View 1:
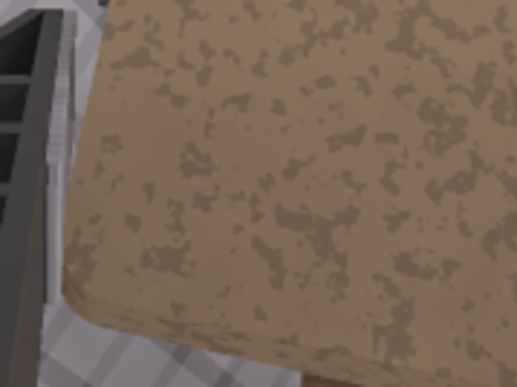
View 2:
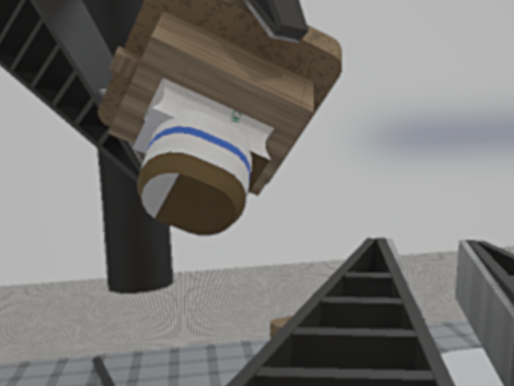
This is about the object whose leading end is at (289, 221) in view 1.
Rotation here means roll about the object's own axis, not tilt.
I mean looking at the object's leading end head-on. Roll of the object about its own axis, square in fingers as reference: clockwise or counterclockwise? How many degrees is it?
counterclockwise, 10 deg
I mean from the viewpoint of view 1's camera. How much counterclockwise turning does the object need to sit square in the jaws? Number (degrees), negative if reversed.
10
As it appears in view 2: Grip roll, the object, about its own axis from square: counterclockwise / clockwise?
counterclockwise
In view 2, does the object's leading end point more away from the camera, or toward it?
toward
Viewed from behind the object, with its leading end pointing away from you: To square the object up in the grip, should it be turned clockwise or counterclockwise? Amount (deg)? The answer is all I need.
counterclockwise, 10 deg
